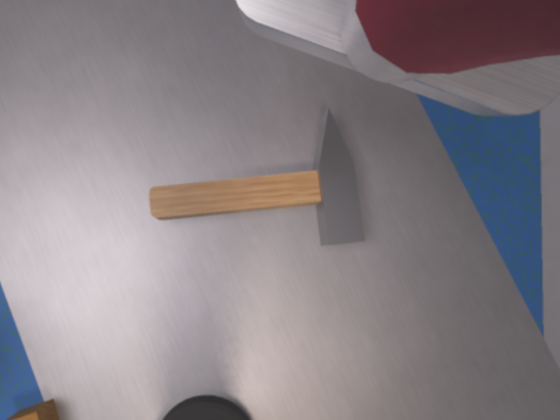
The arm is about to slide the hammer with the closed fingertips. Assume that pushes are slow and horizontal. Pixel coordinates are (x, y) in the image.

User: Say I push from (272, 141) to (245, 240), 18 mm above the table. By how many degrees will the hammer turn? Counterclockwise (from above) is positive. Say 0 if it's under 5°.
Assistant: 45
